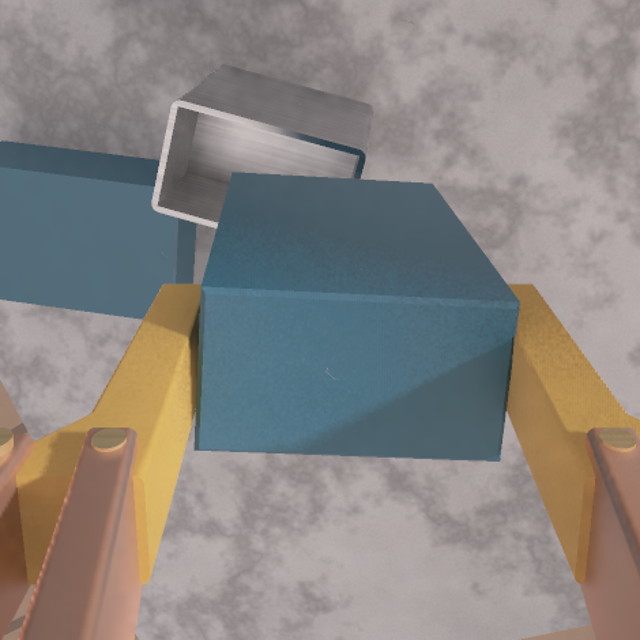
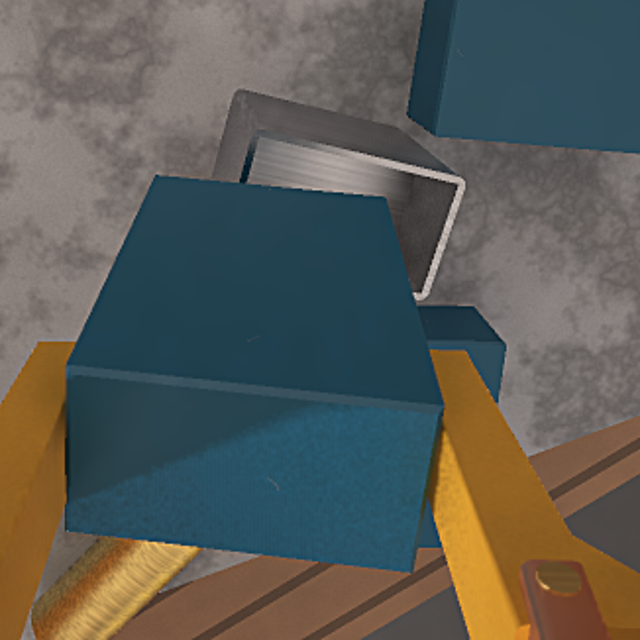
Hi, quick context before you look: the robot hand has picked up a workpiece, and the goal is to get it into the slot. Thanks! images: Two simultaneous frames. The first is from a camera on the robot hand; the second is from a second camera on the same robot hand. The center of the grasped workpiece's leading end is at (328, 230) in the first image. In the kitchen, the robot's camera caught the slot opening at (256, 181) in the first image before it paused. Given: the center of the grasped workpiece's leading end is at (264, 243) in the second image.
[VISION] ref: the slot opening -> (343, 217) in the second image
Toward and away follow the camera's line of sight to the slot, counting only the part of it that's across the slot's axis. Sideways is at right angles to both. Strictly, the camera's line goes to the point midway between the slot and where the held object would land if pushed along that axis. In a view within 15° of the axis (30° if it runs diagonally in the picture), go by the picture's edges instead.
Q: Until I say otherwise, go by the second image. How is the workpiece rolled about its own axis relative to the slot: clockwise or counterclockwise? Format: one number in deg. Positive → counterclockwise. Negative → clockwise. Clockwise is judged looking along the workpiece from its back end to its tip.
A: 10
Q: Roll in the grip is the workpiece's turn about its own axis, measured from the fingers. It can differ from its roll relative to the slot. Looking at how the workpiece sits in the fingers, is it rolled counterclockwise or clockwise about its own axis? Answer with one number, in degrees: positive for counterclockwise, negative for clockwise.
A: -4
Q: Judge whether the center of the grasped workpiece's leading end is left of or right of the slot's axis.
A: Left
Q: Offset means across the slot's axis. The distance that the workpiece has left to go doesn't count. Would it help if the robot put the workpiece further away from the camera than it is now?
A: Yes
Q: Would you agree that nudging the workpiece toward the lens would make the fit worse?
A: Yes
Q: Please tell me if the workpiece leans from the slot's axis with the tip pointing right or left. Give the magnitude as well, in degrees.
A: 9 degrees right
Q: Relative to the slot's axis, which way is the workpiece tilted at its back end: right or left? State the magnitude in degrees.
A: 9 degrees left
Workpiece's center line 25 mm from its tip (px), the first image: (334, 261)
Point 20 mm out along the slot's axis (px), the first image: (243, 203)
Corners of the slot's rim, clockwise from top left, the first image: (178, 106), (359, 156), (331, 254), (157, 205)
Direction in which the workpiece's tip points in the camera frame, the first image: [-0.04, -0.20, 0.98]
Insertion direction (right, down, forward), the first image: [0.10, -0.27, 0.96]
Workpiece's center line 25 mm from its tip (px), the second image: (260, 290)
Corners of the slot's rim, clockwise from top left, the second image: (259, 136), (458, 184), (421, 294), (227, 251)
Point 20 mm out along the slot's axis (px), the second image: (358, 242)
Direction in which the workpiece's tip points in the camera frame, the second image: [0.08, -0.33, 0.94]
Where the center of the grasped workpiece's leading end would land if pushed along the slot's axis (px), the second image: (252, 206)
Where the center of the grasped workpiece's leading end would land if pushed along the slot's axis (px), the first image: (337, 195)
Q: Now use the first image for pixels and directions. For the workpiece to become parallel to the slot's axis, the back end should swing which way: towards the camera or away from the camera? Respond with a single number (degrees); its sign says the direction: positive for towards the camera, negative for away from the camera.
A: -7
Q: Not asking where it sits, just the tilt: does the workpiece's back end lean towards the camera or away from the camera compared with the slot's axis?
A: Towards
